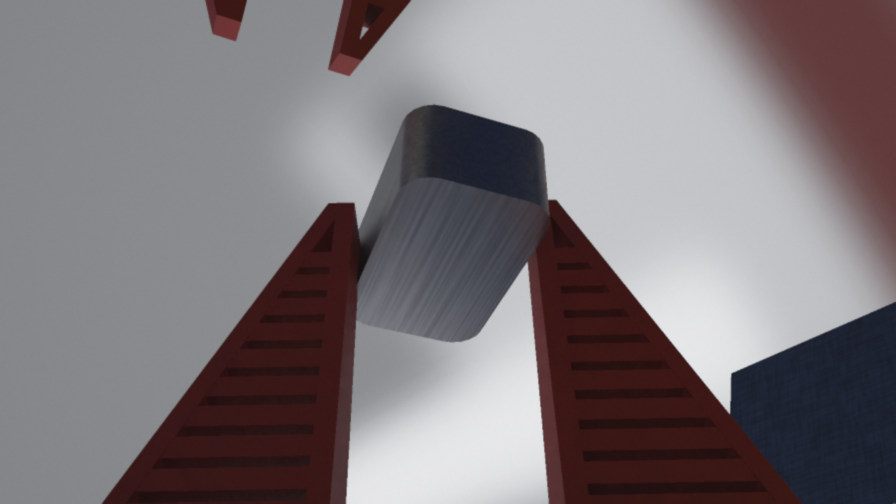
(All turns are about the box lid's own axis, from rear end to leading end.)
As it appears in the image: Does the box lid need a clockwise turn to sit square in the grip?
No
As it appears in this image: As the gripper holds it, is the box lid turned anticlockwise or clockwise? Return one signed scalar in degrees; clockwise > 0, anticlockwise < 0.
20
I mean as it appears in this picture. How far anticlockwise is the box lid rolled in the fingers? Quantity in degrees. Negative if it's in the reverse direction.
-20
